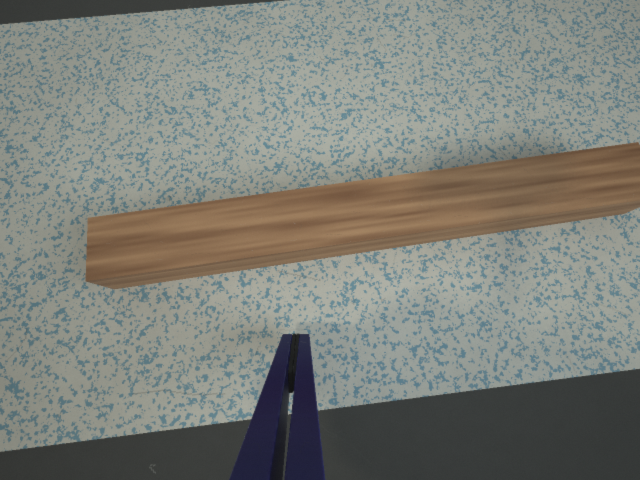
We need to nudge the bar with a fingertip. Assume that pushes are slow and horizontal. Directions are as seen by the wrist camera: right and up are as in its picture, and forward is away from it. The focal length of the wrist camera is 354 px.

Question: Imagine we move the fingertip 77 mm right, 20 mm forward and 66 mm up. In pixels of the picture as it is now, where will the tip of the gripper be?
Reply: (445, 206)

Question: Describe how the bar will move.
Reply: It slides, and turns counterclockwise by about 5° (seen from above).
